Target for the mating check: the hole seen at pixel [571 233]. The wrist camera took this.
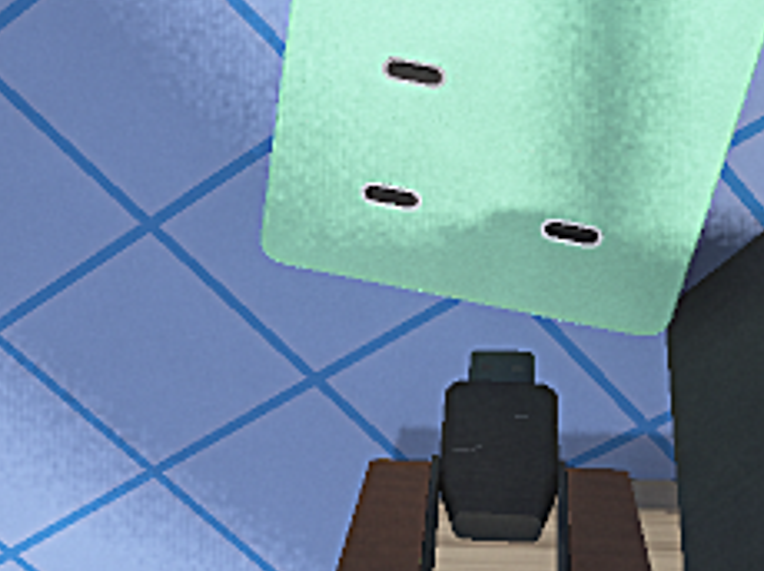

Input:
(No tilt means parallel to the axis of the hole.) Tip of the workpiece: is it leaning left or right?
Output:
Left.
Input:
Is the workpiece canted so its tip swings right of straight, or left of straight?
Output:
Left
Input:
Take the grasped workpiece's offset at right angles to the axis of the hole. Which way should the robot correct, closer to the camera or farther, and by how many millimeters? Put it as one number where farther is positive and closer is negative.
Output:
+16.1 mm
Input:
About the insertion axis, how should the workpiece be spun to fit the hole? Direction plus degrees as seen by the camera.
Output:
CW 9.4°
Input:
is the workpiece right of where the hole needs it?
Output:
no
